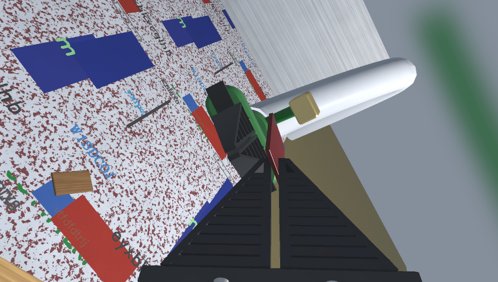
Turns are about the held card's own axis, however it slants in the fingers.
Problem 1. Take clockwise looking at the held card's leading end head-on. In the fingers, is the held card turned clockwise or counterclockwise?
clockwise

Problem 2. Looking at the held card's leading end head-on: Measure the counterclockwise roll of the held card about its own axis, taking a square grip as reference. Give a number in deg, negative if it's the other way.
-15.7
